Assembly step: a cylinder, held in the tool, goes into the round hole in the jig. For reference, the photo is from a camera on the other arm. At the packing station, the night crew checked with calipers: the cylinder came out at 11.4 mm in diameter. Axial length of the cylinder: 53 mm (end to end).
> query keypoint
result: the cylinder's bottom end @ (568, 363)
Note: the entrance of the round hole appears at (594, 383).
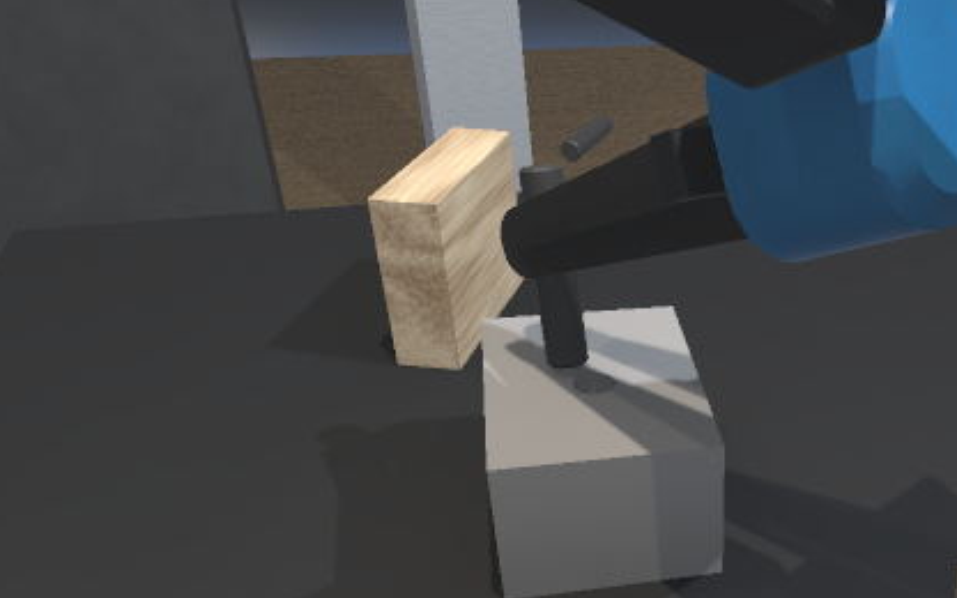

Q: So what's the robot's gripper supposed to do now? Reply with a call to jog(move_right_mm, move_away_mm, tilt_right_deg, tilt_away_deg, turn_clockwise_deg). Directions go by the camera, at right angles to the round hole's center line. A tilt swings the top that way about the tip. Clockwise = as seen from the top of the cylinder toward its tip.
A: jog(6.6, -9.2, 3, -15, 0)

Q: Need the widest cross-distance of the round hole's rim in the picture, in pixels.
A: 44

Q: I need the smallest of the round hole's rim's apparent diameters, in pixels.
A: 21

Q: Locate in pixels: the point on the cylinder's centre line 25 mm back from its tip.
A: (555, 274)

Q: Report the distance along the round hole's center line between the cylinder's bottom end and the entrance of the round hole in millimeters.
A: 1.3 mm

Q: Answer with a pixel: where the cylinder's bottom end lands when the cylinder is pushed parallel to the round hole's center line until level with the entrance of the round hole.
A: (568, 368)

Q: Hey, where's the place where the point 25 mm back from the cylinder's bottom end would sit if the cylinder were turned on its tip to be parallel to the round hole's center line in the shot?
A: (561, 280)
